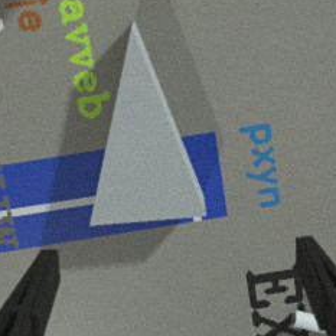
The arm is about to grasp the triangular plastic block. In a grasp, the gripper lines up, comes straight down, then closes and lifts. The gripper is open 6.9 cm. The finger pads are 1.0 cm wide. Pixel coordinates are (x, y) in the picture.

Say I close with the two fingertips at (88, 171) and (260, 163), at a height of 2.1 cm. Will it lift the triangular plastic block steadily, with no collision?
No.
